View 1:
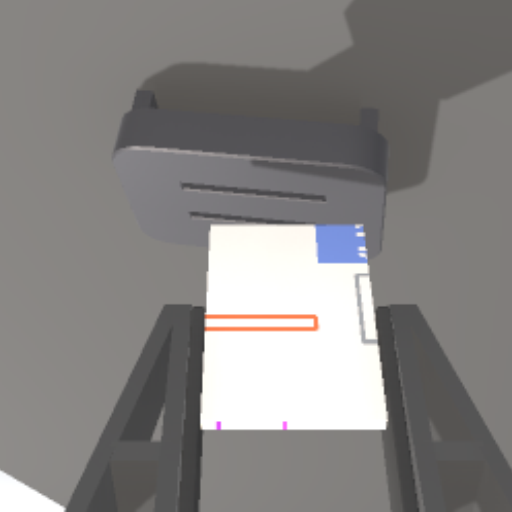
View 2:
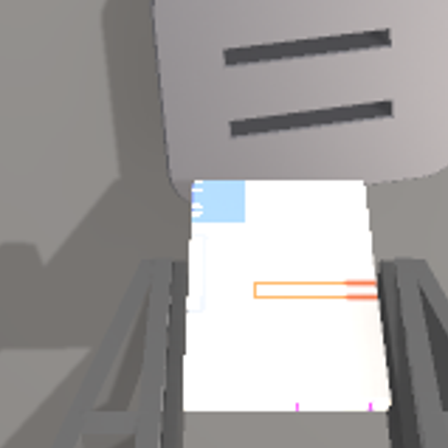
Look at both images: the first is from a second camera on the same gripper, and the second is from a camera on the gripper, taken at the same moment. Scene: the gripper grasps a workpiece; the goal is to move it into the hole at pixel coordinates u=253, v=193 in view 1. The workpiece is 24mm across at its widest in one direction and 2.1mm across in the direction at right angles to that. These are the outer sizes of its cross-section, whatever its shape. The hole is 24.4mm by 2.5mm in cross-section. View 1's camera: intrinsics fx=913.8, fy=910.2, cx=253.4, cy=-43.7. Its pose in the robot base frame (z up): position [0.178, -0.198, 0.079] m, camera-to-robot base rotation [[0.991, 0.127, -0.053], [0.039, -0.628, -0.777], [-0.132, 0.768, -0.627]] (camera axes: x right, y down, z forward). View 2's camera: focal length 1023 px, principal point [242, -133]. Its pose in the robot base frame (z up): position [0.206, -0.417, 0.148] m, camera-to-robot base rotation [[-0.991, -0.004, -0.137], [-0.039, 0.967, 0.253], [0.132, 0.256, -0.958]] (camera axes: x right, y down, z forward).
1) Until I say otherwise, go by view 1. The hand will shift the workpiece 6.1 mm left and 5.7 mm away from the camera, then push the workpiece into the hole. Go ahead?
Not yet. Swing the workpiece's tail end 6° left and 18° away from the camera, pivoting on its leading end. Twist it 3° counterclockwise, as seen from its tail end. Then make that move, and guide it straight in.
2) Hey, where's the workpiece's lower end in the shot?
[286, 228]
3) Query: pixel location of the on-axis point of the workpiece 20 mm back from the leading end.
[290, 342]
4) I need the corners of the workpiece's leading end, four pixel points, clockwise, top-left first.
[210, 224], [362, 224], [361, 233], [210, 233]
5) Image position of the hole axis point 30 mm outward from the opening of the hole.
[226, 380]
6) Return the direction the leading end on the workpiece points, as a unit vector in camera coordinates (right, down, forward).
[0.00, -0.54, 0.84]
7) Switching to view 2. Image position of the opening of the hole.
[312, 119]
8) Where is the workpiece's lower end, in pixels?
[278, 184]
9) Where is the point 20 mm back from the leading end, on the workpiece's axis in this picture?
[283, 311]
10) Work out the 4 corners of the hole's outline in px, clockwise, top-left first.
[230, 122], [391, 101], [391, 116], [231, 137]
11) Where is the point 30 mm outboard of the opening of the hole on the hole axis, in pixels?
[360, 241]
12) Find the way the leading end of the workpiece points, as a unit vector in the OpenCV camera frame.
[0.00, -0.54, 0.84]
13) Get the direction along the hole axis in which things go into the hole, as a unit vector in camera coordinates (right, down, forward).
[-0.13, -0.26, 0.96]
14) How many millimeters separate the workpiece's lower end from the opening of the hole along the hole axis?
7.8 mm
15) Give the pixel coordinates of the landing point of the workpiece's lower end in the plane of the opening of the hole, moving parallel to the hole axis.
[269, 155]
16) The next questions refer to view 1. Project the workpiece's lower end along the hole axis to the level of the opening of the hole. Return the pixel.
[291, 183]
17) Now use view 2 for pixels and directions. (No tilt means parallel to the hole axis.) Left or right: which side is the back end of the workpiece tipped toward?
Left
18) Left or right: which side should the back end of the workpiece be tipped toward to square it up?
Right
